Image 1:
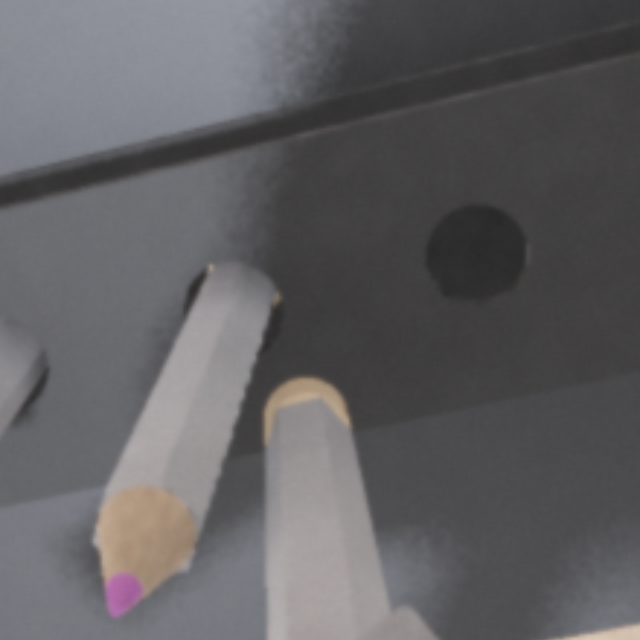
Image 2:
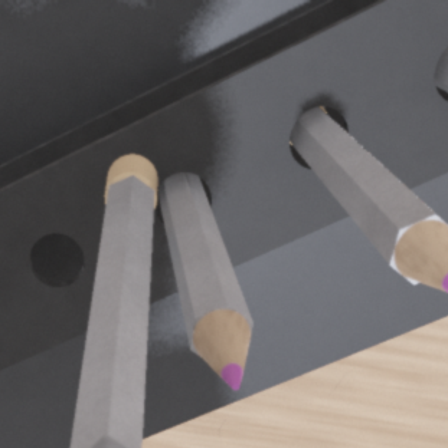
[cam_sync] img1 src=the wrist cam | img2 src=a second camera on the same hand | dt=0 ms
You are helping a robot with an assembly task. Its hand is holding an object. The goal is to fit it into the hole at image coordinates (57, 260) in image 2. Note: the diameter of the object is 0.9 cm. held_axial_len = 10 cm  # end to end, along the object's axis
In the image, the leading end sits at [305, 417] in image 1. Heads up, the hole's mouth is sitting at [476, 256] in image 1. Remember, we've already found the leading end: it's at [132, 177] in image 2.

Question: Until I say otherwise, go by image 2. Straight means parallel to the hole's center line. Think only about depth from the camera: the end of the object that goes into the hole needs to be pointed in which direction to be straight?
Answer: Away from the camera
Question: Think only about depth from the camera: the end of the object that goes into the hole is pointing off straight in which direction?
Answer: Toward the camera
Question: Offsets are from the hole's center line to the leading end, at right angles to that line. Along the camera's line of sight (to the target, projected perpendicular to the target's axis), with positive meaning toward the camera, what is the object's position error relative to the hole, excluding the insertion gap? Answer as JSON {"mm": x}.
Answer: {"mm": 19}
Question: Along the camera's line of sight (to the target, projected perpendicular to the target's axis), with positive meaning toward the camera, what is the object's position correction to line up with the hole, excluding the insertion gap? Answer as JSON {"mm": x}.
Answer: {"mm": -19}
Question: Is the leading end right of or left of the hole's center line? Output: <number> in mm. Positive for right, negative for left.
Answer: 14
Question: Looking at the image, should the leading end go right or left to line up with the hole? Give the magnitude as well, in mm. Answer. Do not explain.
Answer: 14 mm left
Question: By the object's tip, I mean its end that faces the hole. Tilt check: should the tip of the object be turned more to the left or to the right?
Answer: left
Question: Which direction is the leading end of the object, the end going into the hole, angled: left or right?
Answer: right
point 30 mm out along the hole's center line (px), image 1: [482, 335]
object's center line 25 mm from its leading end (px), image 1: [312, 474]
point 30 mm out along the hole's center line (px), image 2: [50, 320]
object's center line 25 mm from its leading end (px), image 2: [126, 240]
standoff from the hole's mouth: 10 mm
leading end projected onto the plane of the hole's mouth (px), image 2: [131, 164]
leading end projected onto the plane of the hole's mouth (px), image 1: [311, 389]
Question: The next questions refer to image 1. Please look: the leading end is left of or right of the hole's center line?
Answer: left
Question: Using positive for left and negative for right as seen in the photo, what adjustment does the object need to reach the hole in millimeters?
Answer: -17 mm
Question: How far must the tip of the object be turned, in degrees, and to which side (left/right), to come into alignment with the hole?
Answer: 5 degrees, right
